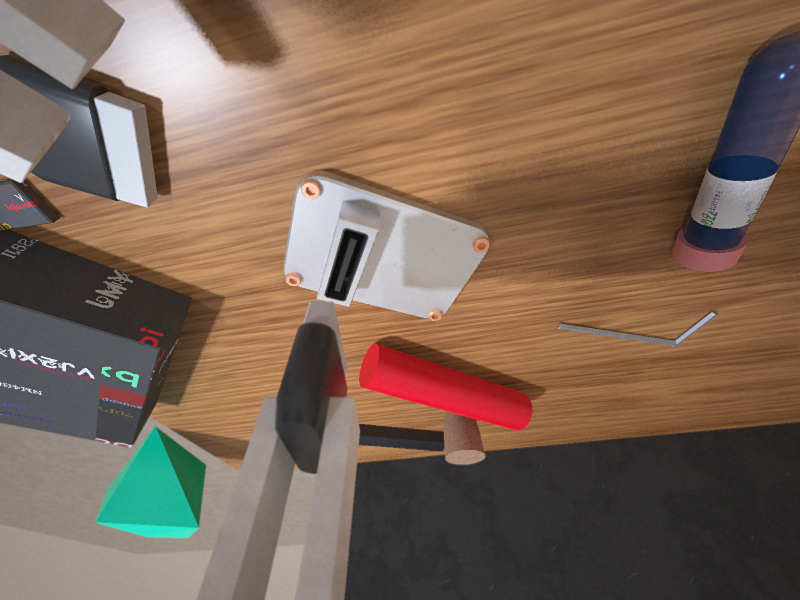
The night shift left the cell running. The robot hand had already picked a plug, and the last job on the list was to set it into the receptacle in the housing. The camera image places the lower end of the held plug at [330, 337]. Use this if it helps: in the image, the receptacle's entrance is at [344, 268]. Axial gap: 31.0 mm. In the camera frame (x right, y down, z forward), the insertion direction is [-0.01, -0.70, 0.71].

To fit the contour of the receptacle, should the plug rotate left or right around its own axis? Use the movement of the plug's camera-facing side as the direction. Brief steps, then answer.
Across its leading end, its midline runs from [319, 337] to [341, 337]
Matched to the receptacle, that would run from [319, 334] to [341, 339]
So it's rolled about 21° left
Answer: Right
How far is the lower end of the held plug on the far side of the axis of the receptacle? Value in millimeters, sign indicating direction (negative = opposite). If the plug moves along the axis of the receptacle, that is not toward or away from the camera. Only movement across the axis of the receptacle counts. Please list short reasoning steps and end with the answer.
Leading end at [330, 337], receptacle at [344, 268]
Gap along the axis ≈ 31.0 mm
Pushed straight in, it lands at [341, 277]
Its miss has a component of 9.2 px away from the camera
Scale that way ≈ 1.91 px/mm
Offset = 9.2 / 1.91 = 4.8 mm
Answer: 4.8
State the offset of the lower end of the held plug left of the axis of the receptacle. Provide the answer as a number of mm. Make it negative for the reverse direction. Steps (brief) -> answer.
Leading end at [330, 337], receptacle at [344, 268]
Gap along the axis ≈ 31.0 mm
Pushed straight in, it lands at [341, 277]
Its miss has a component of 1.9 px left
Scale that way ≈ 2.56 px/mm
Offset = 1.9 / 2.56 = 0.7 mm
Answer: 0.7
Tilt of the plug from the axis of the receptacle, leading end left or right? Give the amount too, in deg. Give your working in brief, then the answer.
Leading end at [330, 337]
30 mm back along its center line: [312, 423]
If it were straight, that would be at [314, 424]
The difference has a component of 2.4 px left
At about 3.77 px/mm, that's 2.4 / 3.77 = 0.6 mm
Its rear end leans asin(0.6 / 30) = 1° that way, so its leading end points right
Answer: Right, 1 degree
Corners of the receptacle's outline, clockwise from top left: [345, 228], [367, 235], [344, 300], [325, 296]
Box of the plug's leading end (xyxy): [309, 300, 347, 367]
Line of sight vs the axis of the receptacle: 40 degrees
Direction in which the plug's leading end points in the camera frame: [0.01, -0.70, 0.72]
